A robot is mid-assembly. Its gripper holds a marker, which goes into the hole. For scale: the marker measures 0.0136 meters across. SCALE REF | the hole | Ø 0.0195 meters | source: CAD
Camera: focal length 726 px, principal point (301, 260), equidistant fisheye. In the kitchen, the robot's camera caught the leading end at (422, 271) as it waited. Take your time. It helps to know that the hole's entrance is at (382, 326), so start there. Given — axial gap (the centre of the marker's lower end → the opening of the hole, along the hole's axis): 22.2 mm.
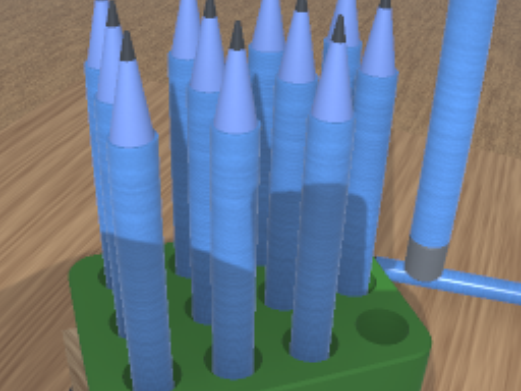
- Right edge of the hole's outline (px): (409, 331)
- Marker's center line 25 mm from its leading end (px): (435, 209)
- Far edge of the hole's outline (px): (386, 309)
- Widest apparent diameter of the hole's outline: 54 px
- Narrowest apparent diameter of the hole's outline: 36 px
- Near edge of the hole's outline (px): (378, 344)
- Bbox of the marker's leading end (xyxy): [406, 261, 439, 282]
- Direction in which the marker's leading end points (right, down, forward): [-0.07, 0.81, 0.59]
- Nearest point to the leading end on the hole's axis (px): (391, 277)
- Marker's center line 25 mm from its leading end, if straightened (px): (434, 210)
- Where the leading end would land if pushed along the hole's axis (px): (412, 320)
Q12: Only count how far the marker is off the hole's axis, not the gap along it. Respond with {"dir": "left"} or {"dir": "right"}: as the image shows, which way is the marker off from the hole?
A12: {"dir": "right"}
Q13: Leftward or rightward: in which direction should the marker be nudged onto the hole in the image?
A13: Leftward
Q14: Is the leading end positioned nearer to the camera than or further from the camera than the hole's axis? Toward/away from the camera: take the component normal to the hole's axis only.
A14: Further
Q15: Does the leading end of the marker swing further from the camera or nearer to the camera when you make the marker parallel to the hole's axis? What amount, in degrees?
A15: Further, 1°
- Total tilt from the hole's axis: 1°
